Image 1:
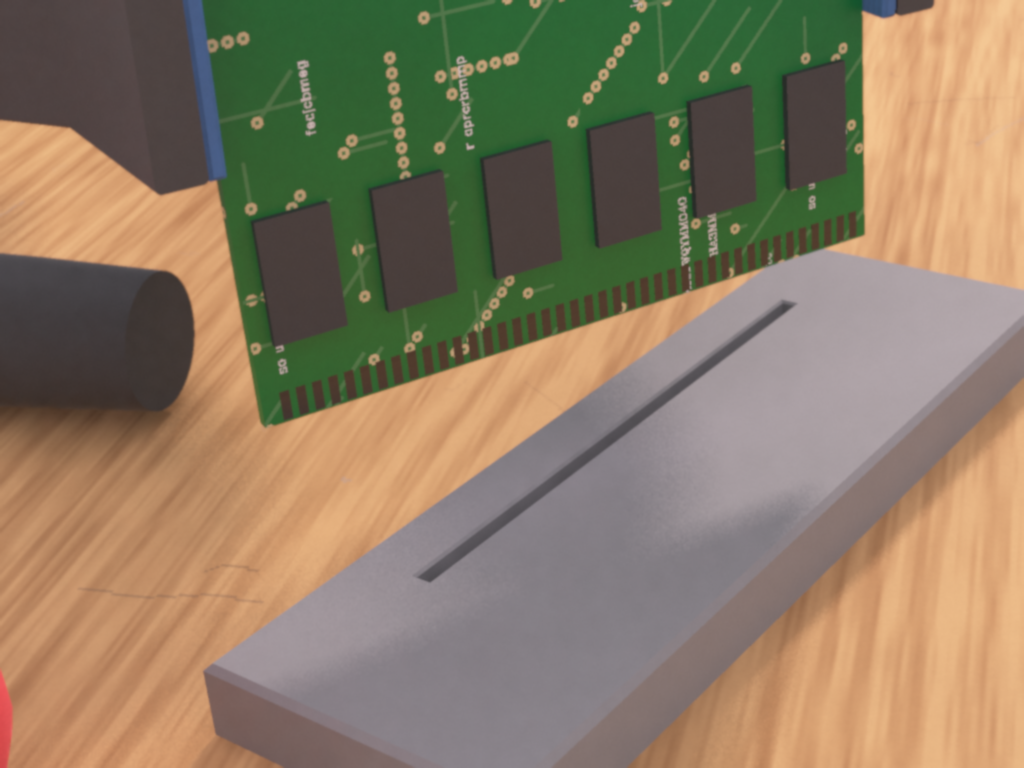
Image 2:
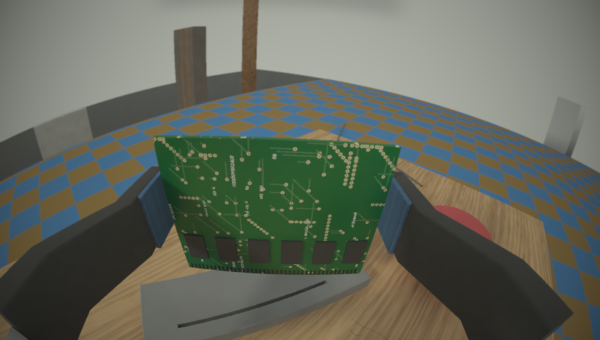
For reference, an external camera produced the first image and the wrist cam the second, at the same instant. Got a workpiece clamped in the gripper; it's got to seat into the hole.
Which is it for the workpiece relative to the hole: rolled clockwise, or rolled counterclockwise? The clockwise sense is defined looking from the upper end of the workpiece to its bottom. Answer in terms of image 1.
clockwise
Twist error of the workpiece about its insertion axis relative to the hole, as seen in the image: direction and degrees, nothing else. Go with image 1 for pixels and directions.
clockwise 24°
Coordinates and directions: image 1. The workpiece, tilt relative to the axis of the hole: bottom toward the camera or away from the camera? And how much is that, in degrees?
toward, 1°
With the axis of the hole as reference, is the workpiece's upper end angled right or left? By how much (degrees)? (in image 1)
left, 1°
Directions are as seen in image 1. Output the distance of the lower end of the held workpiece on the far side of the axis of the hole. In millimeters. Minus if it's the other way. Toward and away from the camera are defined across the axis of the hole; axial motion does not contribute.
-11.6
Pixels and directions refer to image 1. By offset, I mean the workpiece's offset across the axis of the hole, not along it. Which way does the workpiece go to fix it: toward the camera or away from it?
Away from the camera, 11.6 mm.
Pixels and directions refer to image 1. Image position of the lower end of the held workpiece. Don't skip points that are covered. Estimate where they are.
(584, 323)
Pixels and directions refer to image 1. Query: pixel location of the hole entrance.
(627, 423)
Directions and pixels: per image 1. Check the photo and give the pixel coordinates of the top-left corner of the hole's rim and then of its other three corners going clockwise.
(424, 569), (777, 304), (789, 307), (438, 574)
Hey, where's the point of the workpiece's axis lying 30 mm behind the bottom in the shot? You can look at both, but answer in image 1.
(563, 89)
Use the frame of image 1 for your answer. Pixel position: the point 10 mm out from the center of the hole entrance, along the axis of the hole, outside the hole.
(623, 356)
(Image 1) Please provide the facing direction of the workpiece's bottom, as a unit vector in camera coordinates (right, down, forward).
[0.10, 0.89, 0.45]
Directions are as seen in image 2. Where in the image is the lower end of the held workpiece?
(273, 273)
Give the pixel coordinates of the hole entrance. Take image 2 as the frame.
(255, 306)
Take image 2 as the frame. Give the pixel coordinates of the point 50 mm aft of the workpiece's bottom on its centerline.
(274, 188)
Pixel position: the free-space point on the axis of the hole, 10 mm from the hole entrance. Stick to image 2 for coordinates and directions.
(254, 296)
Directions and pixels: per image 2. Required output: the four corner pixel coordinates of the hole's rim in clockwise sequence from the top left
(180, 323), (322, 280), (324, 283), (181, 327)
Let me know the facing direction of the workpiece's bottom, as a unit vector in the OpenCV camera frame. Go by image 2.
[-0.07, 0.86, 0.51]
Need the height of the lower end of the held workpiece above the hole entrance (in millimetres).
20.8 mm
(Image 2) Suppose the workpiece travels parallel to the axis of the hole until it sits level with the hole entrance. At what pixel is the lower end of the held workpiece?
(274, 295)
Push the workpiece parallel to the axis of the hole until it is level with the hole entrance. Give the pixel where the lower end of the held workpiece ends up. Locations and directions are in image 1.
(594, 469)
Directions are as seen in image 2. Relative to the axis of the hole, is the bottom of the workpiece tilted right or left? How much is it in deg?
0°
